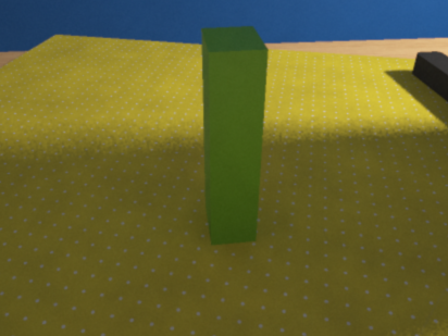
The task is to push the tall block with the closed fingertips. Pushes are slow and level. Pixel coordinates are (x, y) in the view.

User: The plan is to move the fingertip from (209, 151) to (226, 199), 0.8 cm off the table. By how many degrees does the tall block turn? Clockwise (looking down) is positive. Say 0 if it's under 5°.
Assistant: 0
